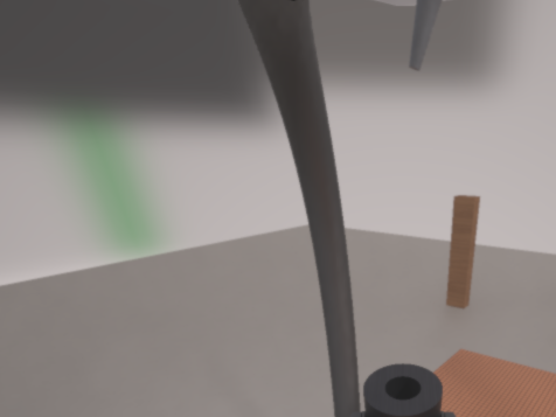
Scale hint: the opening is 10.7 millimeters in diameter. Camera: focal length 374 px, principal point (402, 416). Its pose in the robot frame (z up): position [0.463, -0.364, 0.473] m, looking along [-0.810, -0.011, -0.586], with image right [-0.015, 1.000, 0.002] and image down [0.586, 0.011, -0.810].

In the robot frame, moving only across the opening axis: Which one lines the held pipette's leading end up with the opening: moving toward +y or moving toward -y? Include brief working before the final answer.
Move to the right ≈ -1.9 mm, along [0.00, 1.00, 0.00]
Move further from the camera ≈ -1.0 mm, along [-0.99, 0.00, 0.16]
y: -1.9 × 1.0 + -1.0 × 0.0 = -1.9 mm
Answer: -y
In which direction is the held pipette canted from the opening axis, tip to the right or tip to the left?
Left
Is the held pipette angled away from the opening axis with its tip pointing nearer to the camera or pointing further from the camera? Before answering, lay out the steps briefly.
If it were straight, the held pipette would be seen about 88° from end-on
It's seen about 98° from end-on
Its back end leans 98 - 88 = 10° further from the camera, so its tip points nearer to the camera
Answer: Nearer
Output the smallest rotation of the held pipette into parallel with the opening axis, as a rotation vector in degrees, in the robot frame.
[15, 10, -2]
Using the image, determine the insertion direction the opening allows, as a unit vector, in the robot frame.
[-0.16, 0.00, -0.99]
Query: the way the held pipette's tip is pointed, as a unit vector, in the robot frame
[0.02, -0.26, -0.97]
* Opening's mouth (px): (402, 387)
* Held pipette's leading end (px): (414, 68)
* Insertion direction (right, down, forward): [0.00, 0.71, 0.71]
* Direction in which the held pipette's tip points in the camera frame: [-0.26, 0.79, 0.55]
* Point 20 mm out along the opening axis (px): (402, 328)
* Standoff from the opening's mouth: 68.9 mm
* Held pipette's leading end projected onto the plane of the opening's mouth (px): (409, 385)
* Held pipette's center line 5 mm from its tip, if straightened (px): (415, 25)
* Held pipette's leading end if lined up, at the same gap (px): (402, 68)
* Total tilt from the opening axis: 18 deg
